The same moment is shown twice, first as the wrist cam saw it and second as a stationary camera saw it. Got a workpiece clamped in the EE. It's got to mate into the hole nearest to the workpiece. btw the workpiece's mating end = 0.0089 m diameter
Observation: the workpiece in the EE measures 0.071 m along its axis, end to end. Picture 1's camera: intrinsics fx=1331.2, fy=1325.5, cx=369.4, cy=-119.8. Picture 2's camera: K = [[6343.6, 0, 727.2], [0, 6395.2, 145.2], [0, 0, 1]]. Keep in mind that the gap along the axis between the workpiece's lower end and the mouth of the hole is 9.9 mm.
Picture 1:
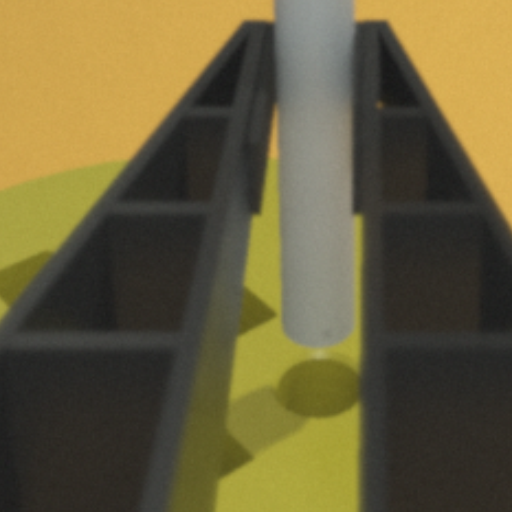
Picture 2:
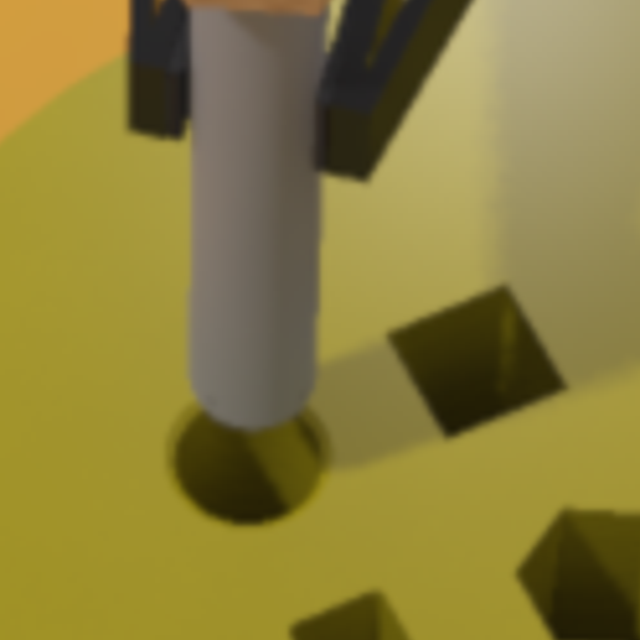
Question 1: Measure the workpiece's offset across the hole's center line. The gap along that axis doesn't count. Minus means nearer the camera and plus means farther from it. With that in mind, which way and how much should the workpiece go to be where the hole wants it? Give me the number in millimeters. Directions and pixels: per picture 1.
+0.8 mm
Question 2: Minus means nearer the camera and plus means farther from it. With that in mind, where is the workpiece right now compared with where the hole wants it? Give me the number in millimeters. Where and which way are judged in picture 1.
-0.8 mm
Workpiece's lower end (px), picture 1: [318, 322]
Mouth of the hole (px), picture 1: [319, 383]
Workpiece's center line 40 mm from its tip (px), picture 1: [314, 29]
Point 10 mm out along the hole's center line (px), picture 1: [318, 318]
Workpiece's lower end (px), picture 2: [252, 373]
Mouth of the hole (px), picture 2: [248, 455]
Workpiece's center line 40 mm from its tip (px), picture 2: [259, 48]
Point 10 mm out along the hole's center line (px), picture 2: [250, 382]
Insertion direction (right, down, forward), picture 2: [-0.08, 0.55, 0.83]
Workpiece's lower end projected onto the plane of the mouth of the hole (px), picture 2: [251, 446]
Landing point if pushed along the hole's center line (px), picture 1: [319, 387]
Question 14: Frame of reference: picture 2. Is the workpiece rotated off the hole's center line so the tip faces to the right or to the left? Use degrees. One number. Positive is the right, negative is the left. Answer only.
+0.2
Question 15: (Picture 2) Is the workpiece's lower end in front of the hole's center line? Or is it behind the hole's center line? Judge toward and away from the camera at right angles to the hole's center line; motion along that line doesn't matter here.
Behind
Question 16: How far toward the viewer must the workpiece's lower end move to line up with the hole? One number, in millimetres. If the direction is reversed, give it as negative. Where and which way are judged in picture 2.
+0.8
